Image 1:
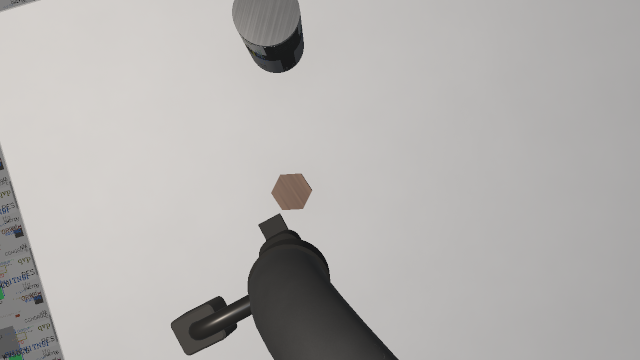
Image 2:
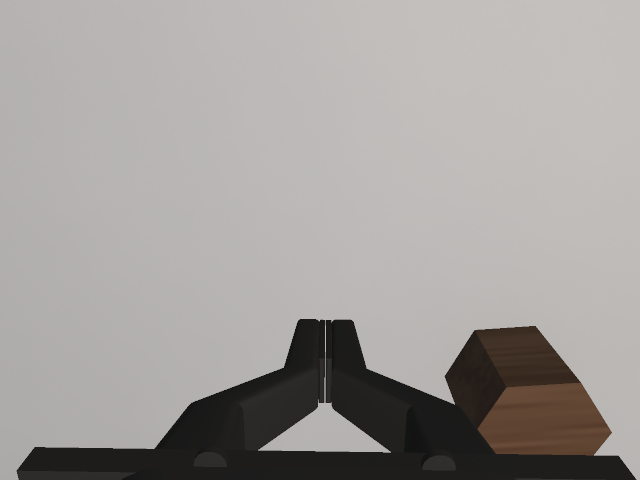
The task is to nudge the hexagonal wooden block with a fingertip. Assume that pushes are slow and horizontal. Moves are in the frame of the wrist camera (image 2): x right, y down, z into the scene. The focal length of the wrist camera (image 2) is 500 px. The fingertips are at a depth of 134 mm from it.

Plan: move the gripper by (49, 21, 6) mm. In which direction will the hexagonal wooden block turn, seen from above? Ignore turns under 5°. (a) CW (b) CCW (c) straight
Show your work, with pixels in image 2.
The push goes from (325, 339) to (501, 408).
In image 2, it goes mostly right.
The center of mass is at (519, 401). Projected to the push's height, it's at (531, 422).
The push's line passes through the center of mass.
Pushing right, through the center of mass, slides it with almost no turn.
Answer: c
